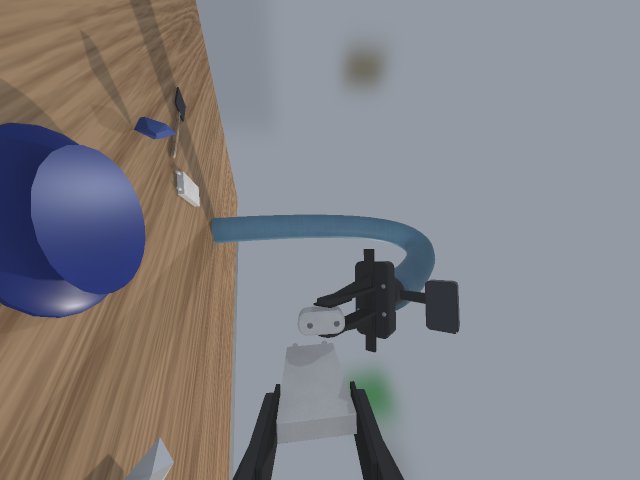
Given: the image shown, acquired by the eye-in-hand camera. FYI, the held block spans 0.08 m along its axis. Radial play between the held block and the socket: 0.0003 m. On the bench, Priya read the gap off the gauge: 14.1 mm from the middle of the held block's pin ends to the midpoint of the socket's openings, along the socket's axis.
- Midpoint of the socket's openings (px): (323, 324)
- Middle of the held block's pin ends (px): (309, 344)
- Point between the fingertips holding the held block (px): (315, 401)
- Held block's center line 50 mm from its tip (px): (313, 384)
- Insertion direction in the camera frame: [-0.03, 0.00, 1.00]
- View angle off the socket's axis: 21°
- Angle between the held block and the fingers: 4°
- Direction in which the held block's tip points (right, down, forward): [-0.09, 0.04, 1.00]
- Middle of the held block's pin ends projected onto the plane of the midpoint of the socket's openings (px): (310, 336)
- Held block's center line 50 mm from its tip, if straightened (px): (308, 388)
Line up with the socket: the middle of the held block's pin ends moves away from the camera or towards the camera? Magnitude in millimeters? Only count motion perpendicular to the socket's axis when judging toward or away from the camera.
Towards, 9.0 mm
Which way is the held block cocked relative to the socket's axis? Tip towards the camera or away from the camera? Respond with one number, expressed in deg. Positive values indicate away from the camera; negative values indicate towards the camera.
2
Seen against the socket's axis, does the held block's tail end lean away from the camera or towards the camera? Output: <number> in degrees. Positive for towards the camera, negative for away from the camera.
2
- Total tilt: 4°
